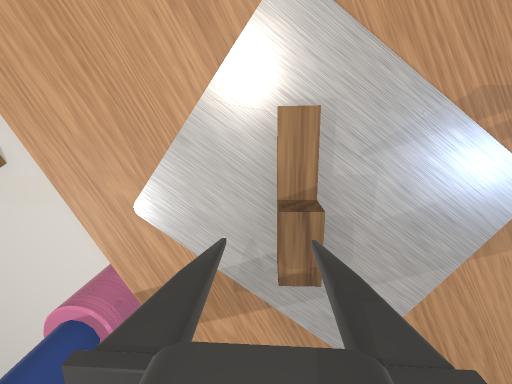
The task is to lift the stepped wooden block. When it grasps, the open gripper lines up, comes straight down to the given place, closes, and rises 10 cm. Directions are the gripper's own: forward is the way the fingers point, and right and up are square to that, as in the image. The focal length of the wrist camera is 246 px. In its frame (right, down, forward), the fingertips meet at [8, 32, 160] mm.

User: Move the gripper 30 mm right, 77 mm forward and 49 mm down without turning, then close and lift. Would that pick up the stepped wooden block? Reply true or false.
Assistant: true

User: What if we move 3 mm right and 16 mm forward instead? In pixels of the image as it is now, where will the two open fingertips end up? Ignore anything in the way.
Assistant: [234, 231] and [311, 233]

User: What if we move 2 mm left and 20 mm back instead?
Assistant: [216, 255] and [313, 258]

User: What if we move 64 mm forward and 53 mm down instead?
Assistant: [239, 263] and [297, 265]

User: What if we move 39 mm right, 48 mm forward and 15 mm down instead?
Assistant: [282, 233] and [348, 235]
